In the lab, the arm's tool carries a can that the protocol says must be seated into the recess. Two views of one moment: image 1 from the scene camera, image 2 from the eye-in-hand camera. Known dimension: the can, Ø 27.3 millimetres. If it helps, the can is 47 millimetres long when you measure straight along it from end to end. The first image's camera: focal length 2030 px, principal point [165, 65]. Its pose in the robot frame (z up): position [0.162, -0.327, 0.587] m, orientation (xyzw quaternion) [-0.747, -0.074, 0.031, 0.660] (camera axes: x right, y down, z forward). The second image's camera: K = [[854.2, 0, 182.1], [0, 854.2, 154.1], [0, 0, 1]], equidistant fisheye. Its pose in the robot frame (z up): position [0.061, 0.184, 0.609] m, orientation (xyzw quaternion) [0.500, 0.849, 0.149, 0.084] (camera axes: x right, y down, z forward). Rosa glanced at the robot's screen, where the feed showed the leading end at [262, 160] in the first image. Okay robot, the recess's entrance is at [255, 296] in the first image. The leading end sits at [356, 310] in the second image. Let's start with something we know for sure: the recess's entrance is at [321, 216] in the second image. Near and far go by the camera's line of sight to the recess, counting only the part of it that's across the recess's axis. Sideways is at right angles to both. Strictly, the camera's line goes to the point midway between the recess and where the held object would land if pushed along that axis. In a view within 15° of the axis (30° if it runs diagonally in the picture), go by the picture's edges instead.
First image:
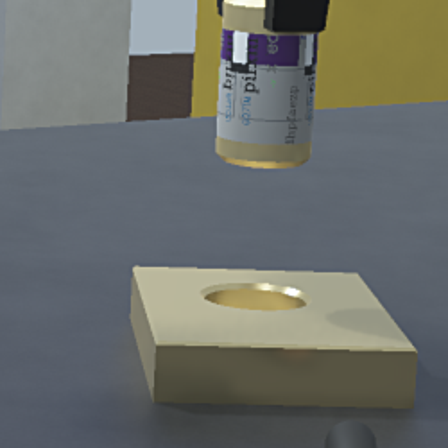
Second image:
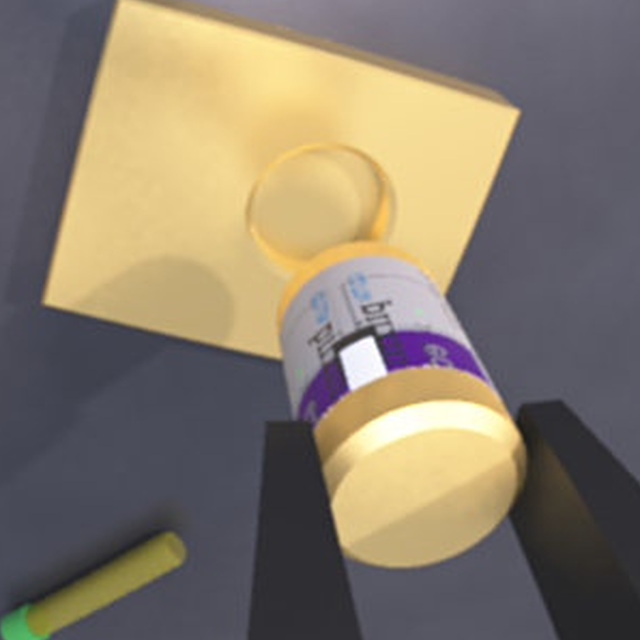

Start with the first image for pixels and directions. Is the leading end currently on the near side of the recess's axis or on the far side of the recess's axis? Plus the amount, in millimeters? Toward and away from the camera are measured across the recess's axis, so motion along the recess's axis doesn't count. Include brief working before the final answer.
The first image: leading end at [262, 160], recess at [255, 296]
The second image: leading end at [356, 310], recess at [321, 216]
Let g be the gap along the axis, d the offset away from the first image's camera, and s the offset to the right in the first image
s ≈ -0.2 mm
In the first image it looks 38.6 mm out along the axis: 0.97 g + 0.24 d = 38.6
In the second image it looks -0.2 mm across the axis (right is positive): 0.69 d - 0.73 s = -0.2
Solving: g = 39.9 mm, d = -0.5 mm
Final answer: Near side, 0.5 mm

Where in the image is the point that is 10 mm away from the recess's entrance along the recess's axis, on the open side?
[257, 262]

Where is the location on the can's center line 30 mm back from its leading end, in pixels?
[268, 56]

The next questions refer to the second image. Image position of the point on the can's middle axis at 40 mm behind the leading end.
[412, 463]

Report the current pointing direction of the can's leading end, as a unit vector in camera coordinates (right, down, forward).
[-0.01, -0.33, 0.94]

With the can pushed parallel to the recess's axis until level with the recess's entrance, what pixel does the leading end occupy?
[320, 214]

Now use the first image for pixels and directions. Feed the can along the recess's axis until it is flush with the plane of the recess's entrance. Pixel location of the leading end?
[254, 296]

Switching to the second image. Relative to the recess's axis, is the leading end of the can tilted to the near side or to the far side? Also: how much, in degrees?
0°
